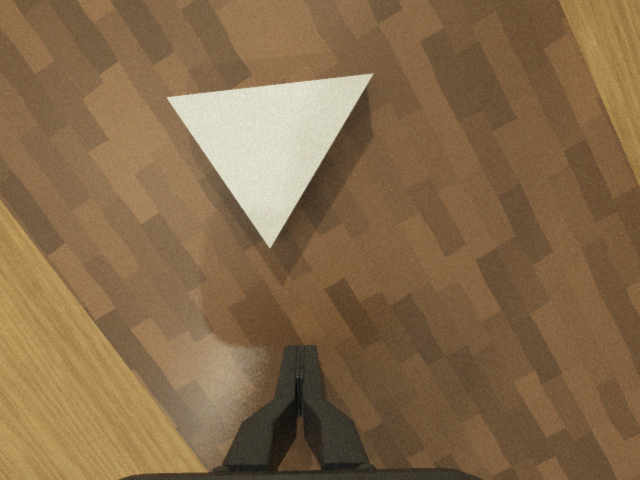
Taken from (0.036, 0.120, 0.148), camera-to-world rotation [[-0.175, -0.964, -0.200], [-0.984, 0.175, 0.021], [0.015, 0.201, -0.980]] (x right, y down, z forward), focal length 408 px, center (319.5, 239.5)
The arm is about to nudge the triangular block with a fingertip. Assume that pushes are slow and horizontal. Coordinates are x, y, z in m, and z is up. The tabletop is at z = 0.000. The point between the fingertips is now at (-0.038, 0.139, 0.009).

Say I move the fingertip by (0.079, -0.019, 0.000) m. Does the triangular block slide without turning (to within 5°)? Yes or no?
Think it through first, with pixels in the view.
The push goes from (301, 364) to (314, 139).
In the view, it goes mostly up.
The center of mass is at (272, 143).
The push's line passes right of the center of mass.
Pushing up, right of the center of mass, turns it counterclockwise.
Answer: No

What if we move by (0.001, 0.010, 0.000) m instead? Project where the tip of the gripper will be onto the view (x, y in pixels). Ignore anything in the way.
(274, 367)

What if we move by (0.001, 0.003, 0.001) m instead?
(292, 365)

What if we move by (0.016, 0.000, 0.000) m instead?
(293, 325)
